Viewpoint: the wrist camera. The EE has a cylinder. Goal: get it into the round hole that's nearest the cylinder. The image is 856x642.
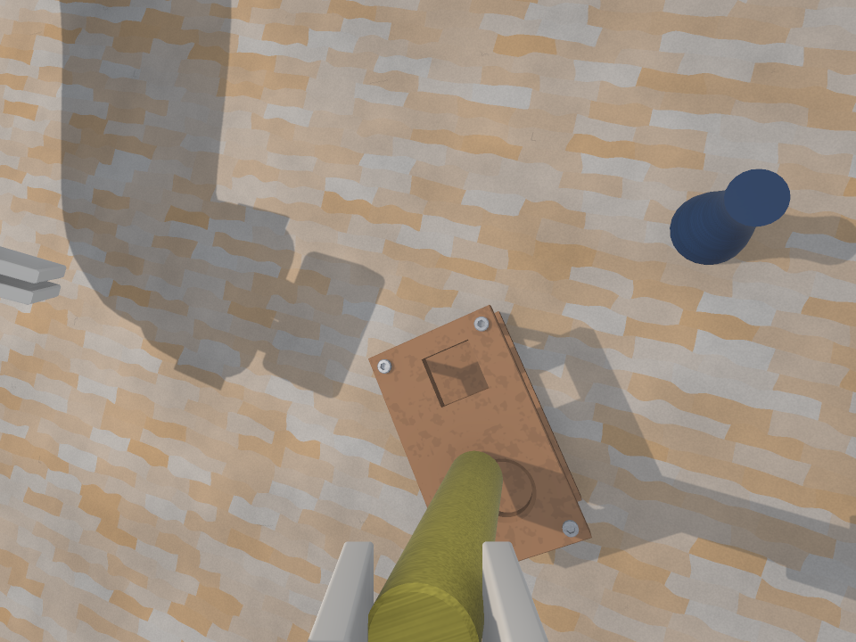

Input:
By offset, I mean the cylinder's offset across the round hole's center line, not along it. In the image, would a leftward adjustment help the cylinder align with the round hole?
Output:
No
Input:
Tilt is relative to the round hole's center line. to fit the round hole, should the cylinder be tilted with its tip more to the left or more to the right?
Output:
right
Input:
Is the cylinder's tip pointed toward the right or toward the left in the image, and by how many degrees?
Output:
Toward the left, 2°
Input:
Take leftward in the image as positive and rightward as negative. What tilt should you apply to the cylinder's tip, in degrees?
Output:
-2°
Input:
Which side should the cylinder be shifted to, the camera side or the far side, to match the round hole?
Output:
The far side, 1 mm.
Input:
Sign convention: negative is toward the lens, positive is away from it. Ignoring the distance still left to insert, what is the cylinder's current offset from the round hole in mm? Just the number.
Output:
-1
